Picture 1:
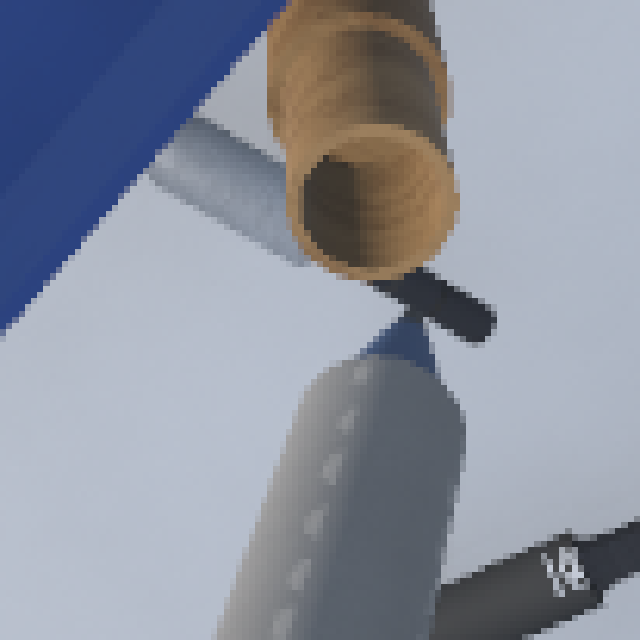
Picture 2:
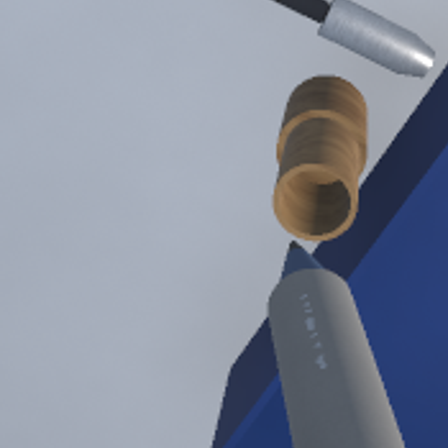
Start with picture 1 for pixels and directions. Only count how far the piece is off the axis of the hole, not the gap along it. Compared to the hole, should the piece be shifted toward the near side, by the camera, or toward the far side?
Toward the near side, 2 mm.
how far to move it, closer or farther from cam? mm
closer, 2 mm
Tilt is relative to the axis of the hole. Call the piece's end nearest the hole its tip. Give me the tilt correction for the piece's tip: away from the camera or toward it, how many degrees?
Toward the camera, 4°
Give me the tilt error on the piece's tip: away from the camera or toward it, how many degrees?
Away from the camera, 4°
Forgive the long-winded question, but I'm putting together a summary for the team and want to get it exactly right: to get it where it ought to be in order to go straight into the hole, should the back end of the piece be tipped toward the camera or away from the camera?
Away
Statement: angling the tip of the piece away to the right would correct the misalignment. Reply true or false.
false
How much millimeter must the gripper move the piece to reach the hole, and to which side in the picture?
3 mm to the left
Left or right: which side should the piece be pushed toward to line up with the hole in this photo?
left
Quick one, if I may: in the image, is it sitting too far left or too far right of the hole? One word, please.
right
